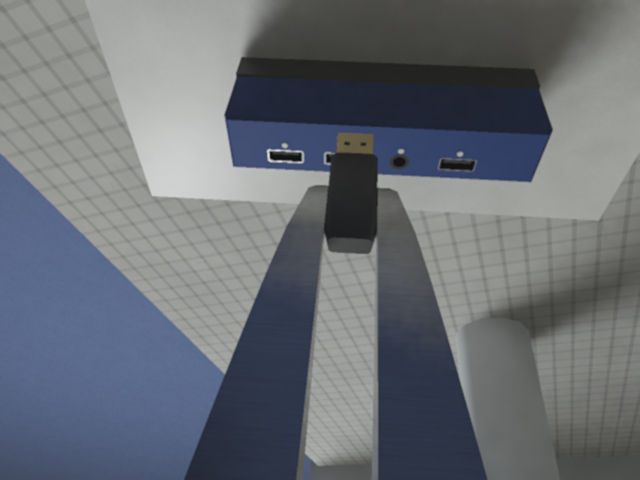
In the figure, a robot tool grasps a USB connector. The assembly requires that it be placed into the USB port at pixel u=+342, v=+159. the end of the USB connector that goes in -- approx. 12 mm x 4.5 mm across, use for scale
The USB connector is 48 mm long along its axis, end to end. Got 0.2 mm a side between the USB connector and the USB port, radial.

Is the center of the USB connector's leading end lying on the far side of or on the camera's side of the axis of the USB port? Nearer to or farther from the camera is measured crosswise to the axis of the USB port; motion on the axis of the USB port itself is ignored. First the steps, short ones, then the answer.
Tip at (355, 138), USB port at (342, 159)
Gap along the axis ≈ 5.1 mm
Pushed straight in, it lands at (355, 129)
Its miss has a component of 30.7 px towards the camera
Scale that way ≈ 2.24 px/mm
Offset = 30.7 / 2.24 = 13.7 mm
Final answer: camera's side
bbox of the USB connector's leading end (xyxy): [337, 132, 373, 144]
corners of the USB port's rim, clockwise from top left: (325, 153), (359, 154), (358, 165), (325, 163)
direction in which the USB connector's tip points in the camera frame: [0.08, -0.76, 0.65]
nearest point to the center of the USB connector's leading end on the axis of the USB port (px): (341, 168)
